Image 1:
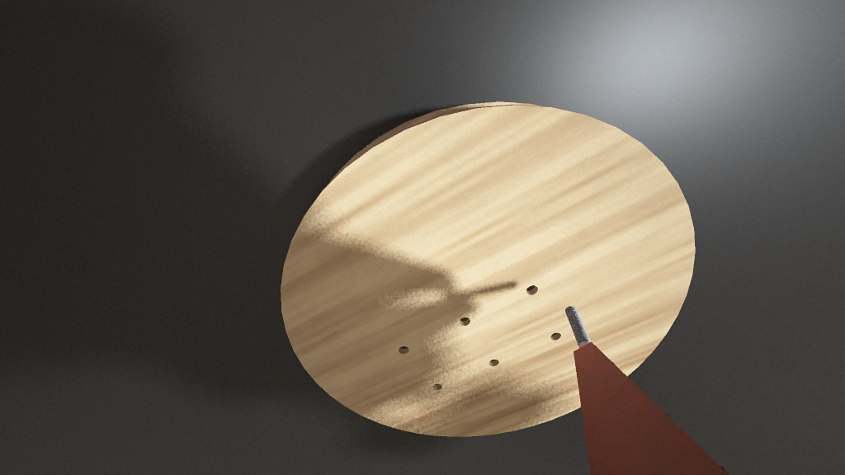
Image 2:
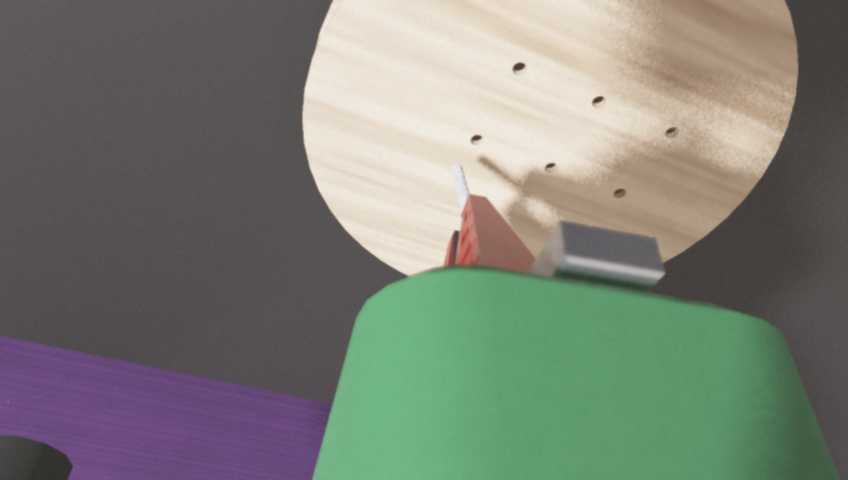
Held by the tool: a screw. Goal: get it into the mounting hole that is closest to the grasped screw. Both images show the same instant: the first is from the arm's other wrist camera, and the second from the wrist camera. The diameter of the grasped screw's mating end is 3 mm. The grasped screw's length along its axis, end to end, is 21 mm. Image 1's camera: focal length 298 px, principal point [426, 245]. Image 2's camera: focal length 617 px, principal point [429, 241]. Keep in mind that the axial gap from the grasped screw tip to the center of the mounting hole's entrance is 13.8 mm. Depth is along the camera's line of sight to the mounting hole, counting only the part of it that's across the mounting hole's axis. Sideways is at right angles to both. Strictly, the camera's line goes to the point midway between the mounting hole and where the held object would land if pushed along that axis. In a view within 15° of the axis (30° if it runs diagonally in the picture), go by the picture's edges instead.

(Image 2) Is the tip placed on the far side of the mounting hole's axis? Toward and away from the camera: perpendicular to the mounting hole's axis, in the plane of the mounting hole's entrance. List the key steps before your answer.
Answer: Image 2: tip at [456, 168], mounting hole at [476, 140]
Image 1: tip at [570, 309], mounting hole at [532, 290]
Let g be the gap along the axis, d the offset away from image 2's camera, and s the offset to the right in image 2
s ≈ -5.7 mm
In image 2 it looks 6.5 mm out along the axis: 0.58 g + 0.81 d + 0.02 s = 6.5
In image 1 it looks 8.7 mm out along the axis: 0.68 g - 0.66 d + 0.32 s = 8.7
Solving: g = 13.8 mm, d = -1.7 mm
Final answer: no
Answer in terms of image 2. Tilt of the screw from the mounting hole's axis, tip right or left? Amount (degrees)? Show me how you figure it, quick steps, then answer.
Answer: Tip at [456, 168]
10 mm back along its center line: [464, 196]
If it were straight, that would be at [457, 194]
The difference has a component of 6.4 px right
At about 4.17 px/mm, that's 6.4 / 4.17 = 1.5 mm
Its rear end leans asin(1.5 / 10) = 9° that way, so its tip points left
Final answer: left, 9 degrees
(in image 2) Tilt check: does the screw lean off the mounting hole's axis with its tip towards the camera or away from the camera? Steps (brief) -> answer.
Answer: Tip at [456, 168]
10 mm back along its center line: [464, 196]
If it were straight, that would be at [457, 194]
The difference has a component of 2.9 px away from the camera
At about 3.17 px/mm, that's 2.9 / 3.17 = 0.9 mm
Its rear end leans asin(0.9 / 10) = 5° that way, so its tip points towards the camera
Final answer: towards
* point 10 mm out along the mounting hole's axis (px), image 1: [545, 312]
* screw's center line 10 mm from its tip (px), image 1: [583, 341]
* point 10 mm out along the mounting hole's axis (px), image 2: [478, 163]
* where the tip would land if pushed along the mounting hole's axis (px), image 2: [455, 136]
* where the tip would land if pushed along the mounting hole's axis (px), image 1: [548, 279]
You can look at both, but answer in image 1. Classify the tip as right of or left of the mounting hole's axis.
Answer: right
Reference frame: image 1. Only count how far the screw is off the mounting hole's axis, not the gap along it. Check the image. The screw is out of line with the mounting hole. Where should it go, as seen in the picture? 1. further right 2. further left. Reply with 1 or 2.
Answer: 2
